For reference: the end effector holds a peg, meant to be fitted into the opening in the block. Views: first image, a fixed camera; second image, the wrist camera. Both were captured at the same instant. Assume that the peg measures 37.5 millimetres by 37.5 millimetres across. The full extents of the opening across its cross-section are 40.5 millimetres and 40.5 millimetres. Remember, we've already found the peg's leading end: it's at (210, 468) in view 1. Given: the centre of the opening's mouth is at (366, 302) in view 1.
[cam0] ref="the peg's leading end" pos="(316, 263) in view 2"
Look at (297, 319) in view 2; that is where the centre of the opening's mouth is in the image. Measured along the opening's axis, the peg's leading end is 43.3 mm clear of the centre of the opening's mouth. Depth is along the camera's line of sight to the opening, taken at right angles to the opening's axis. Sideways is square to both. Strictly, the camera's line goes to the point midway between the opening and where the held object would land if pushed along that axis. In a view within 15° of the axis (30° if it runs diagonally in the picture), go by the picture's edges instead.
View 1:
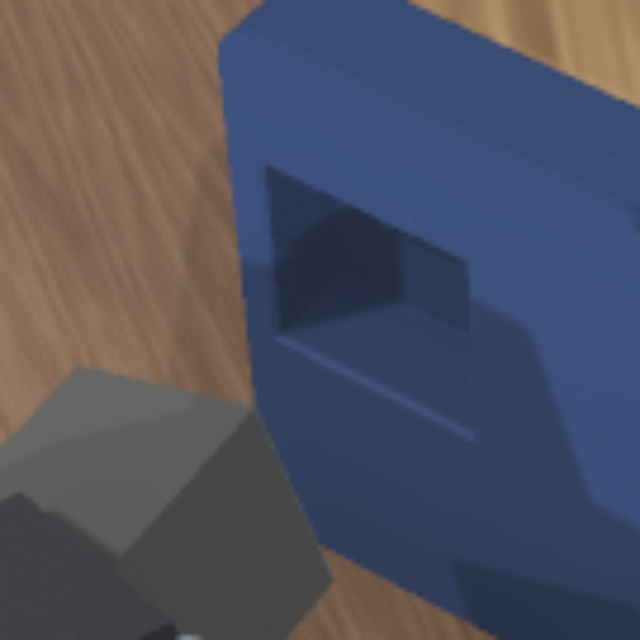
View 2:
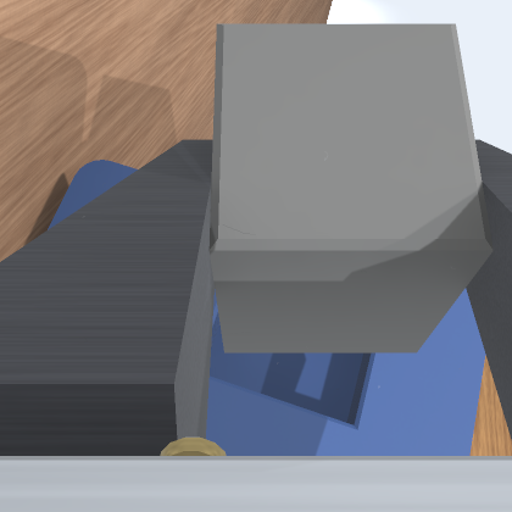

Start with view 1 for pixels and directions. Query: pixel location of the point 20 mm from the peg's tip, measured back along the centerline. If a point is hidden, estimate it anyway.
(135, 553)
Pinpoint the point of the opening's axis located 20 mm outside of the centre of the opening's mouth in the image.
(293, 376)
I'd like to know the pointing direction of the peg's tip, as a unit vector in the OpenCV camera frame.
[0.54, -0.68, 0.50]
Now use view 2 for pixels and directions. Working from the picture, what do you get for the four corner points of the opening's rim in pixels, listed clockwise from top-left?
(247, 227), (390, 272), (354, 424), (196, 370)
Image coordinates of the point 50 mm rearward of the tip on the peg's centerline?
(338, 150)
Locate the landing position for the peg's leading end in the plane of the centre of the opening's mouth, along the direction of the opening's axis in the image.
(296, 323)
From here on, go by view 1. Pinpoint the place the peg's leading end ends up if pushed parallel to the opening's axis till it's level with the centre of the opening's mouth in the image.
(372, 305)
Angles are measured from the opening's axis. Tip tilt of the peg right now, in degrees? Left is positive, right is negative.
+3°
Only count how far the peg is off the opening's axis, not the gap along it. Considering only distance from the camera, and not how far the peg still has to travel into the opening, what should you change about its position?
Move it farther from the camera
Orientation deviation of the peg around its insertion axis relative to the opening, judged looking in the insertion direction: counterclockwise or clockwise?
counterclockwise
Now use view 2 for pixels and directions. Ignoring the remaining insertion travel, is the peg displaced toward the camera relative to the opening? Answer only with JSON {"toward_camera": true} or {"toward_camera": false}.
{"toward_camera": true}
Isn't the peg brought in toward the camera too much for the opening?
Yes
